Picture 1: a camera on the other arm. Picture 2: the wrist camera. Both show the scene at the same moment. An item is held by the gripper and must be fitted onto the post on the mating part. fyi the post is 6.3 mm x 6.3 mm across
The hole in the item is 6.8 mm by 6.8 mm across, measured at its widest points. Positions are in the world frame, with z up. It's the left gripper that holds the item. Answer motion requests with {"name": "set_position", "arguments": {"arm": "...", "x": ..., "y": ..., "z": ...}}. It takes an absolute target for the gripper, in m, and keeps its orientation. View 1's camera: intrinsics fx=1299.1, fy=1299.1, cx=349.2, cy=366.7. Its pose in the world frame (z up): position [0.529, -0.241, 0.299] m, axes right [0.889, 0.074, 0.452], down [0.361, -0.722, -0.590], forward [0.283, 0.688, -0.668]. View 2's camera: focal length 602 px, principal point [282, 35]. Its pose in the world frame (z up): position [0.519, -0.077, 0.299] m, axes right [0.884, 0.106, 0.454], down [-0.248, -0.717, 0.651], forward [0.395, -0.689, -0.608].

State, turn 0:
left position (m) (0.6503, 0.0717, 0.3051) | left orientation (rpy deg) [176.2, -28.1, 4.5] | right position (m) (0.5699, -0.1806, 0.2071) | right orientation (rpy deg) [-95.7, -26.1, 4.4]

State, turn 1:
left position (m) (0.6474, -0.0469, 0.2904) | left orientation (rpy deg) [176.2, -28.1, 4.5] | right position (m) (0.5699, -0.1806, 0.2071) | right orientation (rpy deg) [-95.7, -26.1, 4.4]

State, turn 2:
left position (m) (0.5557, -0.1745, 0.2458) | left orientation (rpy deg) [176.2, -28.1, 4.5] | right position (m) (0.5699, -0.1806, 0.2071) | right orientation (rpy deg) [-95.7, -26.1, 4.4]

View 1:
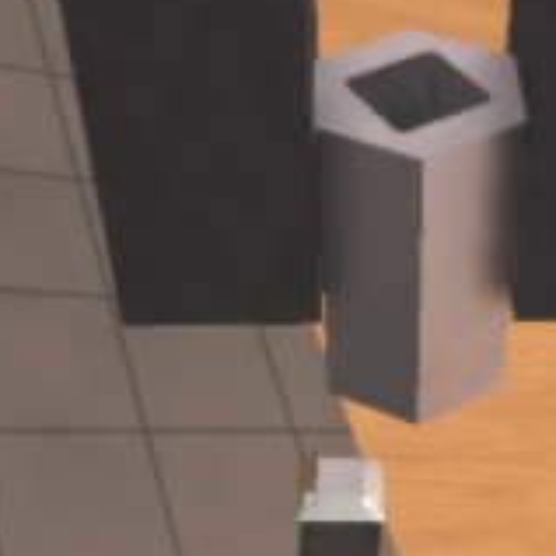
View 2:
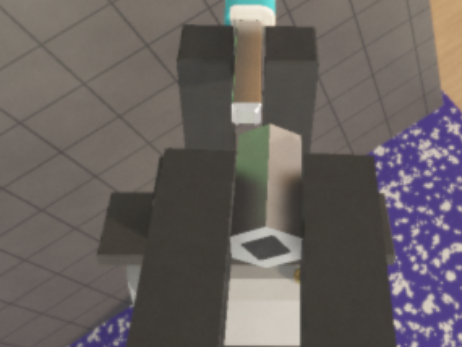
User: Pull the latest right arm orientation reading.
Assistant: [-95.7, -26.1, 4.4]
